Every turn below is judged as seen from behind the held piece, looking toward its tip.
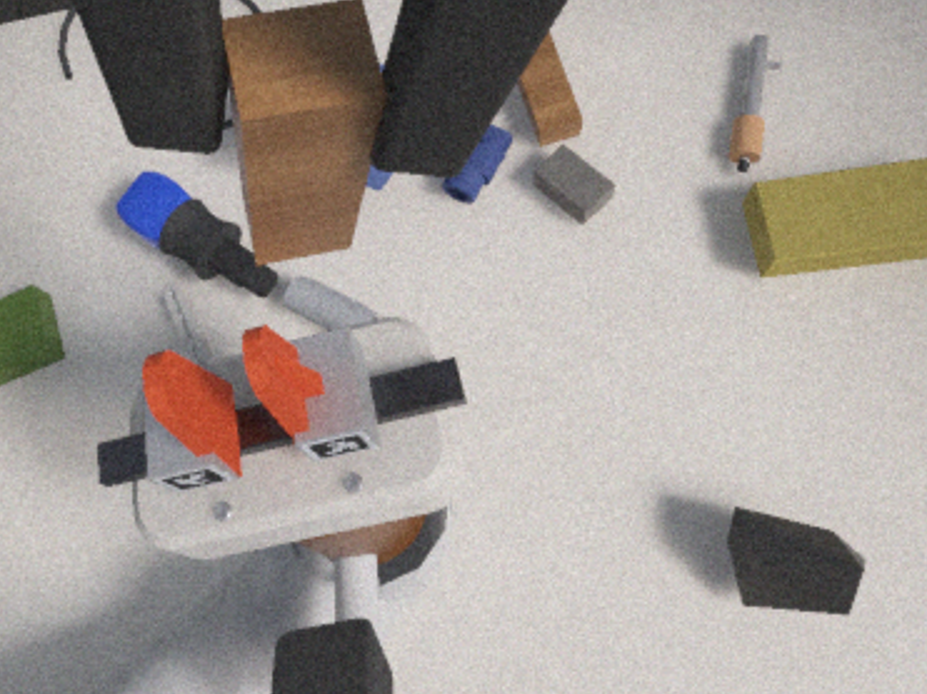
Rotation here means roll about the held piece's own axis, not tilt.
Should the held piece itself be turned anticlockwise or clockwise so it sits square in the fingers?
clockwise
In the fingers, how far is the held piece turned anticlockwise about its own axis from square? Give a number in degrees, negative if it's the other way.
16
